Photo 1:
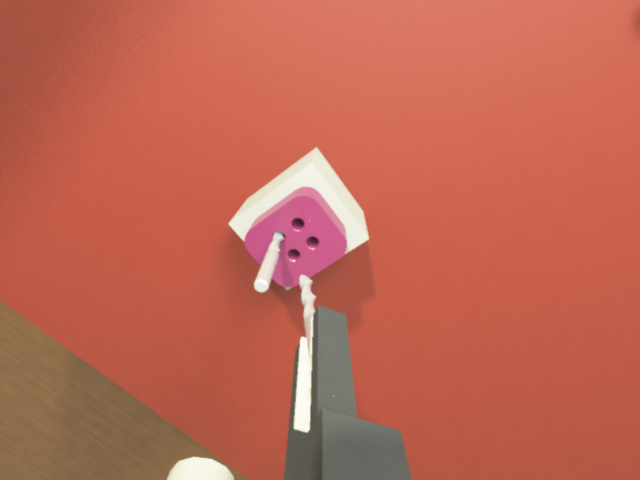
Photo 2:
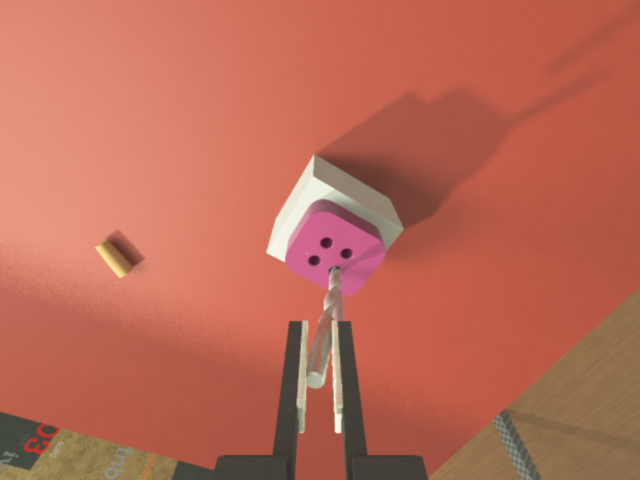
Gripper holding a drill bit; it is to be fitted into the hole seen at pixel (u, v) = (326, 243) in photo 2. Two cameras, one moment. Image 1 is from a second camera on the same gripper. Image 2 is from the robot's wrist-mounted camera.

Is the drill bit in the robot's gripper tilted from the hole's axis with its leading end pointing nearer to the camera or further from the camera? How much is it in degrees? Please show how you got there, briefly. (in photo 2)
If it were straight, the drill bit would be seen about 33° from end-on
It's seen about 28° from end-on
Its tail end leans 33 - 28 = 5° nearer to the camera, so its leading end points further from the camera
Answer: 5° further

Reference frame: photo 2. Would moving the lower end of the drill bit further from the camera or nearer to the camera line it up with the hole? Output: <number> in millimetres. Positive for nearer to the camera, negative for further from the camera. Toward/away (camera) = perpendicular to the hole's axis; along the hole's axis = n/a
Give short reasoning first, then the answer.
Photo 2: leading end at (338, 274), hole at (326, 243)
Photo 1: leading end at (305, 279), hole at (312, 242)
Let g be the gap along the axis, d the offset away from photo 2's camera, and s the offset to the right in photo 2
s ≈ 4.7 mm
In photo 2 it looks 14.8 mm out along the axis: 0.47 g + 0.88 d - 0.02 s = 14.8
In photo 1 it looks -0.8 mm across the axis (right is positive): -0.98 d - 0.2 s = -0.8
Solving: g = 32.0 mm, d = -0.1 mm
Answer: -0.1

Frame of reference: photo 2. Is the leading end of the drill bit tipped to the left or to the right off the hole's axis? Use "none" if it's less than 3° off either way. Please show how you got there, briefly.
Leading end at (338, 274)
50 mm back along its center line: (322, 341)
If it were straight, that would be at (344, 354)
The difference has a component of 20.7 px to the left
At about 2.91 px/mm, that's 20.7 / 2.91 = 7.1 mm
Its tail end leans asin(7.1 / 50) = 8° that way, so its leading end points to the right
Answer: right

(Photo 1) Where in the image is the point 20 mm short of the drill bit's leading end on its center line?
(308, 298)

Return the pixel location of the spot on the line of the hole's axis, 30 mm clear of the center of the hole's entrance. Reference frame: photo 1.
(308, 269)

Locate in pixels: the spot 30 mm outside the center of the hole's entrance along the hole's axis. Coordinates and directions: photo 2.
(327, 273)

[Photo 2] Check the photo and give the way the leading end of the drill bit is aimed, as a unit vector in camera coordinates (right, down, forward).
[0.15, -0.37, 0.92]

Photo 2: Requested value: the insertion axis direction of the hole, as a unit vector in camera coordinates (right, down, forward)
[0.00, -0.46, 0.89]

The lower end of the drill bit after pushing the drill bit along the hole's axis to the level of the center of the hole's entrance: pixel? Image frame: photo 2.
(335, 242)

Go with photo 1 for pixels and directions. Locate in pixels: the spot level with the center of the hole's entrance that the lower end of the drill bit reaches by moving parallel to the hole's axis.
(309, 250)

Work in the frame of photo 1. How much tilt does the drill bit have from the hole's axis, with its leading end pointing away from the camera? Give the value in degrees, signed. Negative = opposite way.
7

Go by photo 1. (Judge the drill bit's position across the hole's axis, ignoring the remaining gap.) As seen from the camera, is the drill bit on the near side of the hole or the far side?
far

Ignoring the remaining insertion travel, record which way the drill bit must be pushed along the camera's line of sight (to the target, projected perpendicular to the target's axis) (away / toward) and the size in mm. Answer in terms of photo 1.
Toward, 4.7 mm

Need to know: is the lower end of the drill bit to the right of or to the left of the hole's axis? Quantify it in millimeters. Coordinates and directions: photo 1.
0.8 mm left
